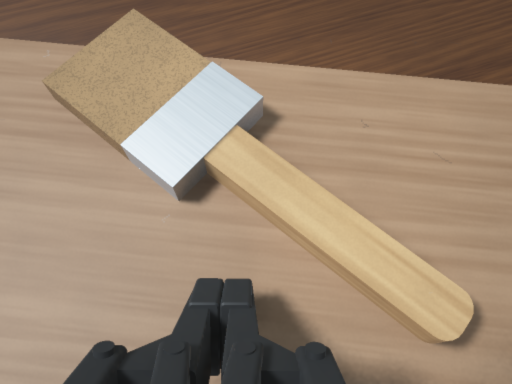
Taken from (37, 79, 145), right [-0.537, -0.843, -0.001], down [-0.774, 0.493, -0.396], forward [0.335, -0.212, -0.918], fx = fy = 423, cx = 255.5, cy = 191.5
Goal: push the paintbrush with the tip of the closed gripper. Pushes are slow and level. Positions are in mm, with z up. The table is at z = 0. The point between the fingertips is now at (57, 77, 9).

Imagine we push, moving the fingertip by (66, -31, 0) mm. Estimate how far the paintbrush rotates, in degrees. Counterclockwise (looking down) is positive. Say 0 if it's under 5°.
0

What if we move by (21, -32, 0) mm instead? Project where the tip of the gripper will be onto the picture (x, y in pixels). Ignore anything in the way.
(272, 208)
